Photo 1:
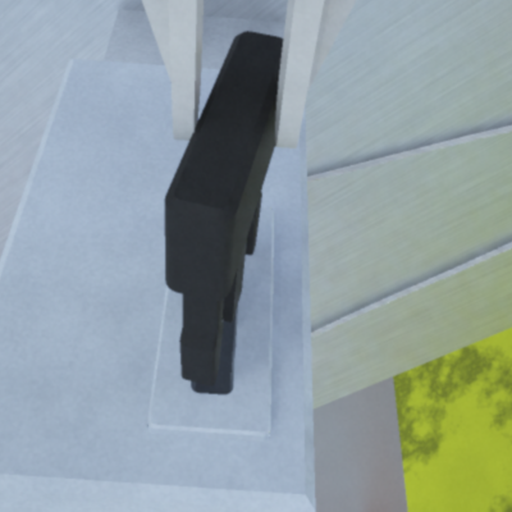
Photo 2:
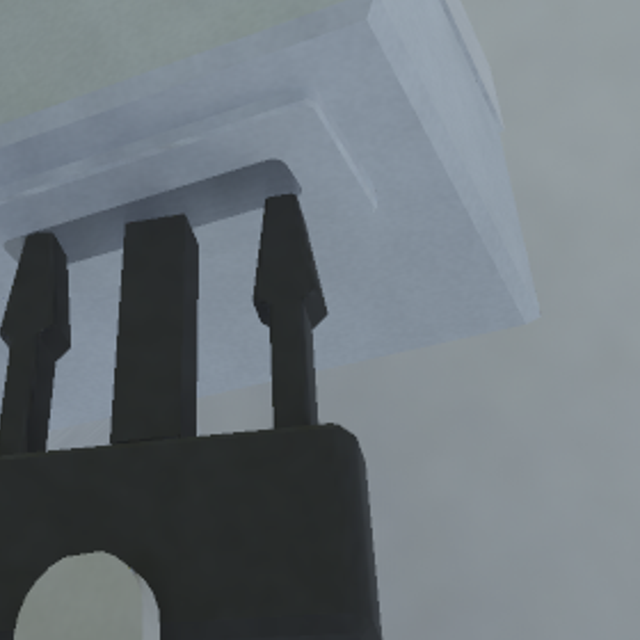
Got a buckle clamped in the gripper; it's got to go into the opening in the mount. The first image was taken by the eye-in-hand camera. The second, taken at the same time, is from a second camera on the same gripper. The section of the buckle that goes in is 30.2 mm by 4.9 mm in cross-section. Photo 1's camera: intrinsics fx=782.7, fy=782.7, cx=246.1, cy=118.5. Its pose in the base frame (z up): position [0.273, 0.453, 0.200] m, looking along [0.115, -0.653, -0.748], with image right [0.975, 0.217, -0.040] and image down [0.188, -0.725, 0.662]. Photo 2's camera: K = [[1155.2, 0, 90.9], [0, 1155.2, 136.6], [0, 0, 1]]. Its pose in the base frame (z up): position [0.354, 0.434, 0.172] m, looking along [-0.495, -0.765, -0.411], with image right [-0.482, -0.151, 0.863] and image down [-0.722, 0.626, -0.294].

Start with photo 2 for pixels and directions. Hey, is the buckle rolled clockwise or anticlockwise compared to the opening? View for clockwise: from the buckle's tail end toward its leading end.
Clockwise

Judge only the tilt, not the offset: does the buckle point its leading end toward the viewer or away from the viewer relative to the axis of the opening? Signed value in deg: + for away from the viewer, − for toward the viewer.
0.0

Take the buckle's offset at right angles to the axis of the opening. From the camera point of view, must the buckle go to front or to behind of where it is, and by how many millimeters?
To behind, 1.5 mm

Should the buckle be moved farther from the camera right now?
Yes

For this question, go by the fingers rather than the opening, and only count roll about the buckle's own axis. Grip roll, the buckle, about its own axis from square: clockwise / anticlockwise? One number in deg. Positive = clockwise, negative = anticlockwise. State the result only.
11.2

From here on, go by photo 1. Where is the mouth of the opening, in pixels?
[218, 302]

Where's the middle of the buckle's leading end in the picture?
[221, 304]

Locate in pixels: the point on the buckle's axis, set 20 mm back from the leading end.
[227, 219]

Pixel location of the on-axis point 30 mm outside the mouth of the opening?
[227, 168]

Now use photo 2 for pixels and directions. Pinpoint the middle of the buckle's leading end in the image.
[162, 230]

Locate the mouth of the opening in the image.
[146, 219]

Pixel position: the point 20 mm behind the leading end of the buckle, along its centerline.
[154, 413]

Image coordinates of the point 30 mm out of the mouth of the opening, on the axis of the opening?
[130, 504]

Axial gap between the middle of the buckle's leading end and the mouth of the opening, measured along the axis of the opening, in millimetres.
2.4 mm

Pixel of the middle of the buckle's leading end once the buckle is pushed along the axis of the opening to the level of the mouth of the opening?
[163, 211]

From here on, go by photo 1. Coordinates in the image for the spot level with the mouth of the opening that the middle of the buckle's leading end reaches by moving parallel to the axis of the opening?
[220, 313]
